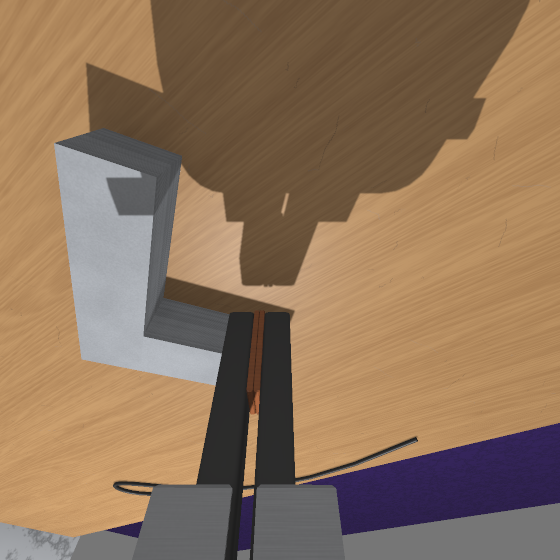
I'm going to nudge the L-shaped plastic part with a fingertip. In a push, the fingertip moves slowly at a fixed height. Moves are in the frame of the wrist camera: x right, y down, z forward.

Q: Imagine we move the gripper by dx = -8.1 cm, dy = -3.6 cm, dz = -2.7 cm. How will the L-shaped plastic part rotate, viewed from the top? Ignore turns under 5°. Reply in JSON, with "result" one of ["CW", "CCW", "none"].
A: {"result": "CCW"}

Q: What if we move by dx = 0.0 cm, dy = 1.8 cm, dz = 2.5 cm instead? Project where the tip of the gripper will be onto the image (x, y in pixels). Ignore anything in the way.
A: (263, 346)

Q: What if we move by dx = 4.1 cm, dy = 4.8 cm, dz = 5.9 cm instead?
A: (324, 377)
